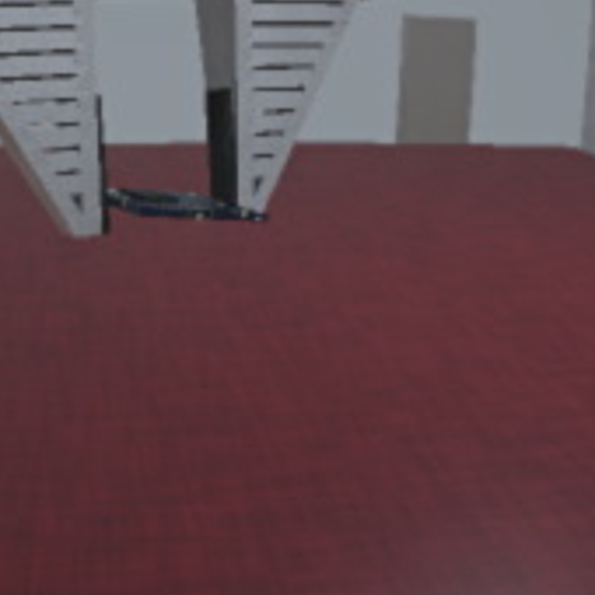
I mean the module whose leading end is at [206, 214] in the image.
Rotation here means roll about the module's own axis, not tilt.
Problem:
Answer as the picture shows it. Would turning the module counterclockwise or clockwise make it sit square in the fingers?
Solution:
counterclockwise
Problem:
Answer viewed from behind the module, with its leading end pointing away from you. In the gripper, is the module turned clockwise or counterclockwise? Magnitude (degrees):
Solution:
counterclockwise, 8 degrees
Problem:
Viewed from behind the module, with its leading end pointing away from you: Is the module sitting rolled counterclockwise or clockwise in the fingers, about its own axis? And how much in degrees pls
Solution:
counterclockwise, 8 degrees
